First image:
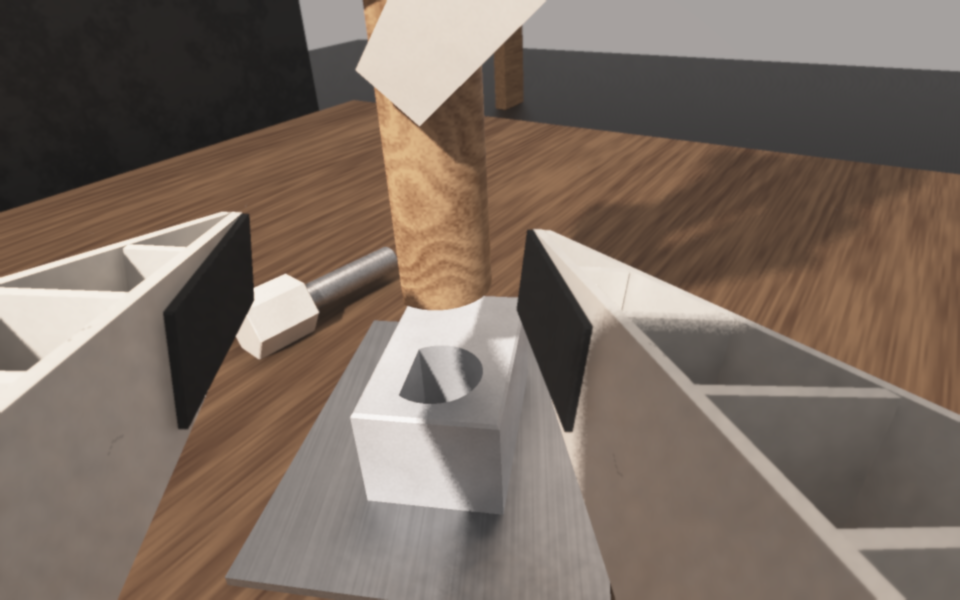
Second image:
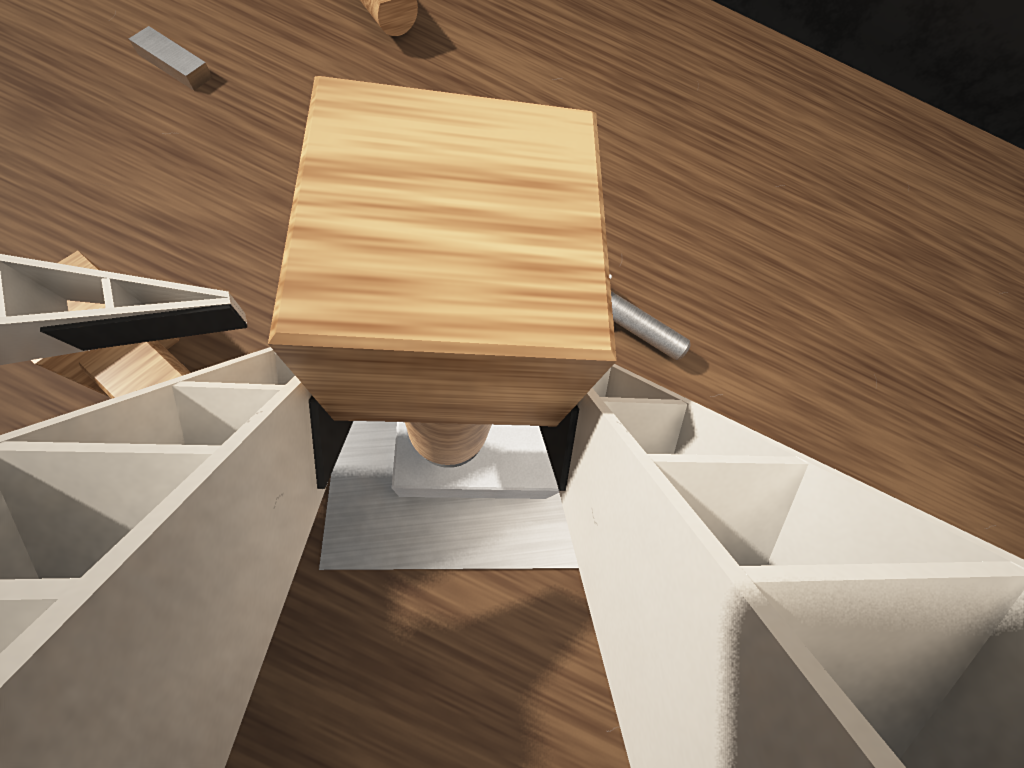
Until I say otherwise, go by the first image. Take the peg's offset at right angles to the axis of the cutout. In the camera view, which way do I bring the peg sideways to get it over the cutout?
To the left
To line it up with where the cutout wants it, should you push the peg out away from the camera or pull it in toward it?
Push out
